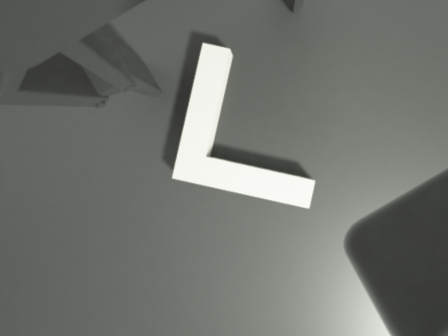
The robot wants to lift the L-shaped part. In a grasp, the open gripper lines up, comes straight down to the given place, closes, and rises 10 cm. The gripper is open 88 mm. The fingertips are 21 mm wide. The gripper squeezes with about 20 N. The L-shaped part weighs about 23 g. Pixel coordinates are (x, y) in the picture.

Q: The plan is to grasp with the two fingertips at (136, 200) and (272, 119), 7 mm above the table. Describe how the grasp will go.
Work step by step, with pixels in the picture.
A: Way in: clear.
The fingers overlap it by 5 mm from their tips.
Width at the pads: 32 mm
Once gripped, the pads press on it about 20° from head-on.
Weight: about 23 g
Center of mass: (227, 144), 18 mm horizontally from the middle of where it's gripped
The pads can hold that.
Answer: It's held firmly, and lifts cleanly.
